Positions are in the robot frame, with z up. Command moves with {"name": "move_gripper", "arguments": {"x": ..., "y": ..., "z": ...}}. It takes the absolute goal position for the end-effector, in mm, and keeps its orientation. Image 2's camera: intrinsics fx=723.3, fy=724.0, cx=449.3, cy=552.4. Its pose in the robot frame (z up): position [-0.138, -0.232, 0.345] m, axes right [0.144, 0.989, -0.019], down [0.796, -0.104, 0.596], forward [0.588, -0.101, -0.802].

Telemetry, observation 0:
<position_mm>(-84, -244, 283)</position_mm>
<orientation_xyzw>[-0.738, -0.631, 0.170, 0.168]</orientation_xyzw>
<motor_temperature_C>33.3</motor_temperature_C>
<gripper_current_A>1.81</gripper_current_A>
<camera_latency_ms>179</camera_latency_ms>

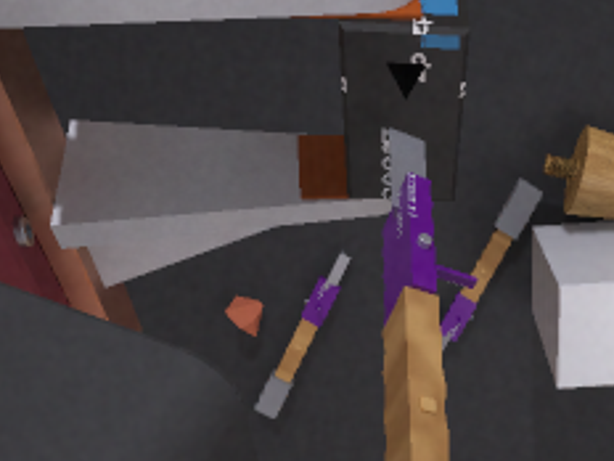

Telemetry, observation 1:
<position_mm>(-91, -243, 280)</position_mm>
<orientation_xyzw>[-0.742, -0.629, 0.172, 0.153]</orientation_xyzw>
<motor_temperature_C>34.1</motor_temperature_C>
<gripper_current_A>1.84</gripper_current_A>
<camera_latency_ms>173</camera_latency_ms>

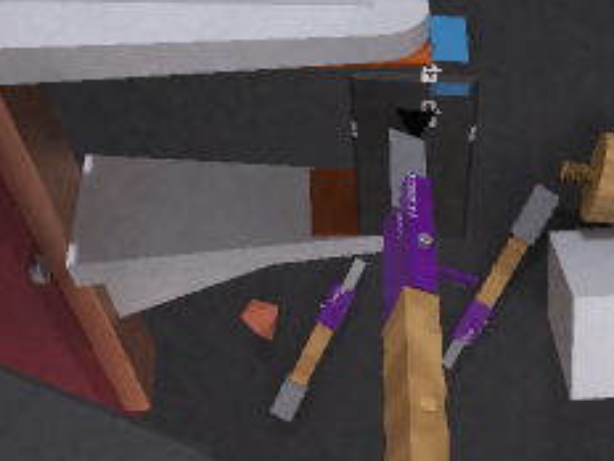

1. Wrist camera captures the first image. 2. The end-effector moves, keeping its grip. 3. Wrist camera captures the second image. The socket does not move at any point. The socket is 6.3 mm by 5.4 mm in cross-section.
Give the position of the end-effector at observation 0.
(-84, -244, 283)
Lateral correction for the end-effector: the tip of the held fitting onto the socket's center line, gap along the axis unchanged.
{"name": "move_gripper", "arguments": {"x": -92, "y": -241, "z": 281}}
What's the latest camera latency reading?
173 ms
